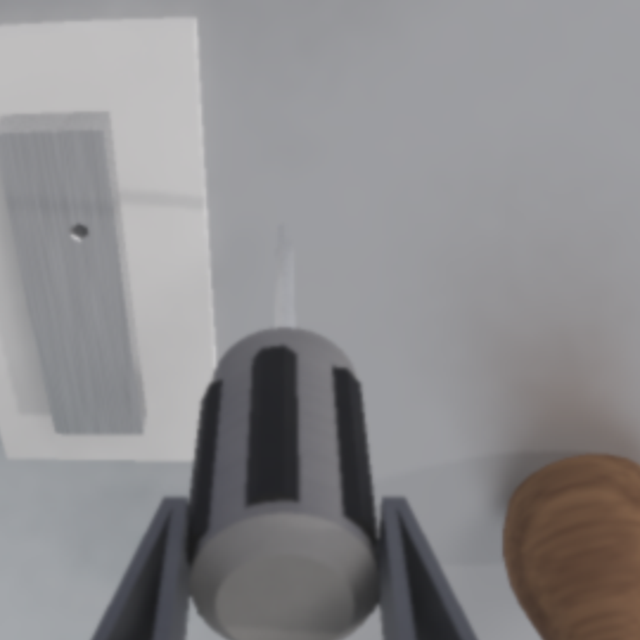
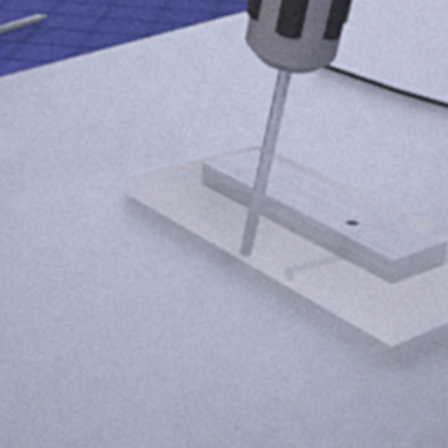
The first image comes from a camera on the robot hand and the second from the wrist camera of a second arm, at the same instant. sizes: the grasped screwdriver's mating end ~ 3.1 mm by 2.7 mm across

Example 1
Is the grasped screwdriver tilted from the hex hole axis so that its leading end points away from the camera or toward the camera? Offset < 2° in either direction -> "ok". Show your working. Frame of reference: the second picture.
If it were straight, the grasped screwdriver would be seen about 64° from end-on
It's seen about 54° from end-on
Its rear end leans 64 - 54 = 10° toward the camera, so its leading end points away from the camera
Final answer: away
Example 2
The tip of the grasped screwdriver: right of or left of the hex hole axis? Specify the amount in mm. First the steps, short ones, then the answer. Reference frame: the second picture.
Leading end at (245, 253), hex hole at (352, 222)
Gap along the axis ≈ 2.2 mm
Pushed straight in, it lands at (244, 261)
Its miss has a component of 104.1 px left
Scale that way ≈ 3.84 px/mm
Offset = 104.1 / 3.84 = 27.1 mm
Final answer: left, 27.1 mm
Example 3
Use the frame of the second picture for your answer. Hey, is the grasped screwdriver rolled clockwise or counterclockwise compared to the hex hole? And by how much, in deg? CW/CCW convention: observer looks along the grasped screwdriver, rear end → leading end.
Hard to tell from this view: probably between 11° clockwise and 30° counterclockwise. I'd look again from closer, or from another side.
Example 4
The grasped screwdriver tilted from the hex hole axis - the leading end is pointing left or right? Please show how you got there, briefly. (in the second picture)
Leading end at (245, 253)
50 mm back along its center line: (283, 78)
If it were straight, that would be at (256, 59)
The difference has a component of 29.8 px right
At about 4.37 px/mm, that's 29.8 / 4.37 = 6.8 mm
Its rear end leans asin(6.8 / 50) = 8° that way, so its leading end points left
Final answer: left
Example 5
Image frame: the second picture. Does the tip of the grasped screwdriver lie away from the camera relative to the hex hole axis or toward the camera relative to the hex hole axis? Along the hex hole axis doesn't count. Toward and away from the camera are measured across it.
toward
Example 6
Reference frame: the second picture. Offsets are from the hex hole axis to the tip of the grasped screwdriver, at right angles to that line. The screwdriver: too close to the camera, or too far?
Too close
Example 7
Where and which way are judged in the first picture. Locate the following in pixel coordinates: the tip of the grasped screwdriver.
(284, 229)
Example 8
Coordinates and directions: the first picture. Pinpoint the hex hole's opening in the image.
(79, 231)
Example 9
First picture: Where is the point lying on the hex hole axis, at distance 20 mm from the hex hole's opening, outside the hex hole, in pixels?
(60, 297)
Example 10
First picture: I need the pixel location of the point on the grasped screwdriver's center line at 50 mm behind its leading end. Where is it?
(284, 363)
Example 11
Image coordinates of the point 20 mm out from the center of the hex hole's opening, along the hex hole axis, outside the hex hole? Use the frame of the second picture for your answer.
(359, 154)
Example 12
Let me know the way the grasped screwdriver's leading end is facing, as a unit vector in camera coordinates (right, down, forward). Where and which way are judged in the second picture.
[-0.20, 0.82, 0.54]
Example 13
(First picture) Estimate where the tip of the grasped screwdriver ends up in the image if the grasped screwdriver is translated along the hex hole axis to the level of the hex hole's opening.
(284, 223)
